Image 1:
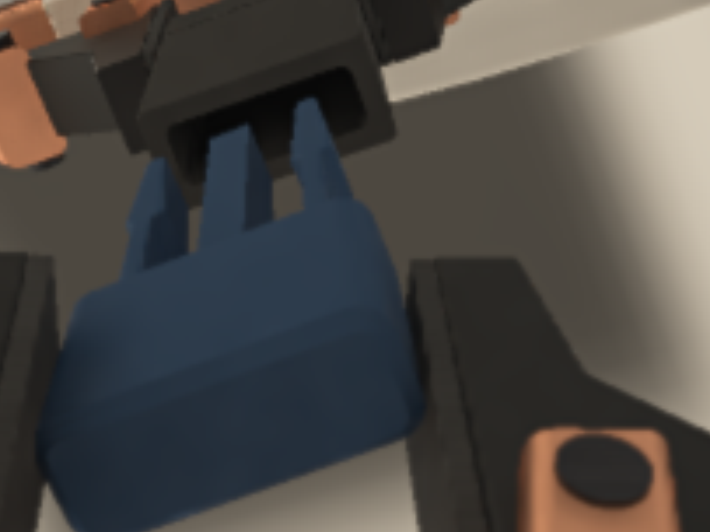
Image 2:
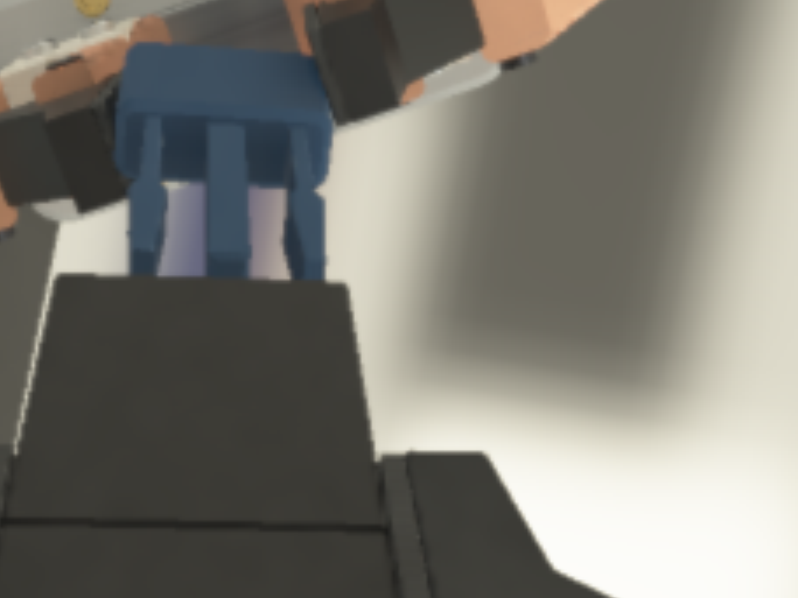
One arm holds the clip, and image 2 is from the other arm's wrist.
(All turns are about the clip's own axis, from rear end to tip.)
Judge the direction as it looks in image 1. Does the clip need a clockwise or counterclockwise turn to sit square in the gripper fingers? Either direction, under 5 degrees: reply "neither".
clockwise
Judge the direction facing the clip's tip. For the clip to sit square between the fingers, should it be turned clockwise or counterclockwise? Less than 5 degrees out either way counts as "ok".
counterclockwise
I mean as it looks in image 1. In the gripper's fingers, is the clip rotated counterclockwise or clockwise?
counterclockwise
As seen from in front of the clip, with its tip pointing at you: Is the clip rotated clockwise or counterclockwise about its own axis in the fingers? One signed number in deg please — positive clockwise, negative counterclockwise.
24
